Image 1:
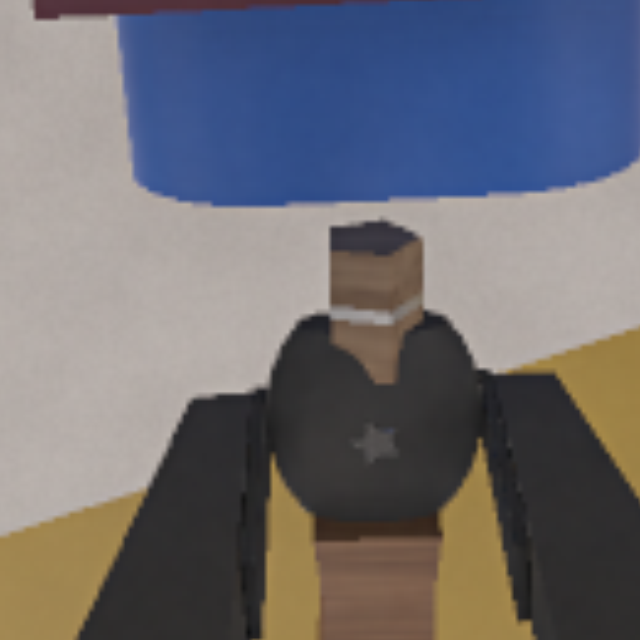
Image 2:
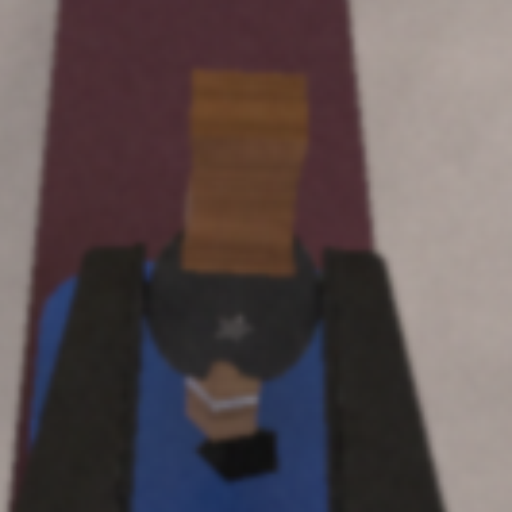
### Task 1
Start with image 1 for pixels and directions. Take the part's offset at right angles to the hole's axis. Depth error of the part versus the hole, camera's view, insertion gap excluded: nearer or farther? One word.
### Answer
nearer
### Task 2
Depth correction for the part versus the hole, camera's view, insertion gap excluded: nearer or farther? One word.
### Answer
farther
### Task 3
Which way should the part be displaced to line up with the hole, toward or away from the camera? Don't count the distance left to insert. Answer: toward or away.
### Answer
away
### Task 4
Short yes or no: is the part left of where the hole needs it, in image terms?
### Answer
No
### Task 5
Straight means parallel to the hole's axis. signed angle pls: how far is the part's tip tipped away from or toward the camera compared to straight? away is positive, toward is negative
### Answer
-2.9°
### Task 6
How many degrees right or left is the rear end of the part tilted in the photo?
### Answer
1.8° left.
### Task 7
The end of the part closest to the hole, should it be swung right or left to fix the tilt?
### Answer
It should be swung left.
